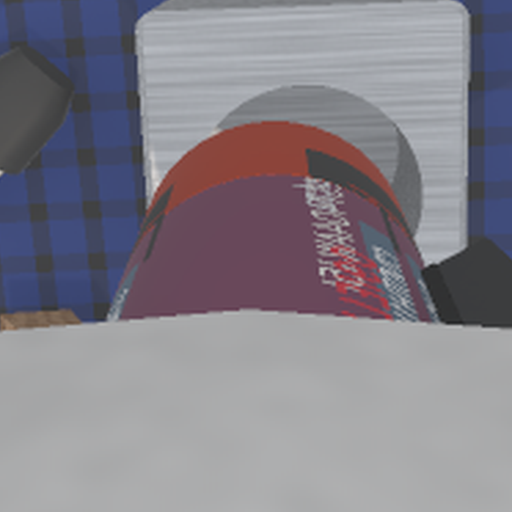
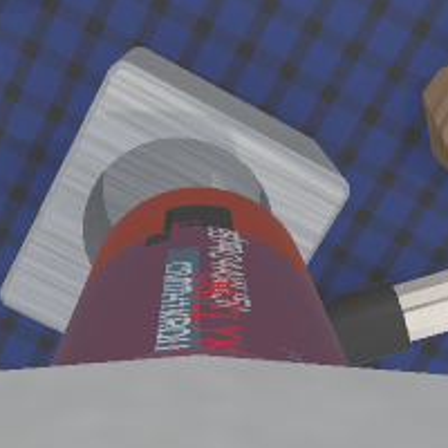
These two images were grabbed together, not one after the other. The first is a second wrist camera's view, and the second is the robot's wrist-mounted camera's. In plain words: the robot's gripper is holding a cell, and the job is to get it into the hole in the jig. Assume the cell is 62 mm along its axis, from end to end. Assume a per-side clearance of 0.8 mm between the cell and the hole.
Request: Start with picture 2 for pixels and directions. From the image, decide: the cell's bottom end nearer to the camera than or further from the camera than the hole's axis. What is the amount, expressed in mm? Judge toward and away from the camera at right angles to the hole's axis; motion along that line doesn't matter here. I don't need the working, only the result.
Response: 2 mm further
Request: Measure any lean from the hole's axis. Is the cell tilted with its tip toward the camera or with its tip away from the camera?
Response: It's tilted 2° with its tip away from the camera.
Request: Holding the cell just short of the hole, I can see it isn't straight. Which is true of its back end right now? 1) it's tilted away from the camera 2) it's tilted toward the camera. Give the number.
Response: 2
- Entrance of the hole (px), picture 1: [305, 200]
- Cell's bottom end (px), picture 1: [274, 248]
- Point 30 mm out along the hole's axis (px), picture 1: [310, 268]
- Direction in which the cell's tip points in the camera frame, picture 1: [0.02, -0.27, 0.96]
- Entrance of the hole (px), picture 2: [178, 232]
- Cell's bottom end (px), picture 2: [198, 291]
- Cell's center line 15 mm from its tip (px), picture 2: [198, 327]
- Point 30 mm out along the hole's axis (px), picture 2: [173, 291]
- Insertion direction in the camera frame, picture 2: [0.02, -0.30, 0.95]
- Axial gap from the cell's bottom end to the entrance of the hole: 23 mm
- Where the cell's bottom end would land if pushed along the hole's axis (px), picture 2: [198, 245]
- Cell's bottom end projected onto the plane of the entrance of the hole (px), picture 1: [275, 198]
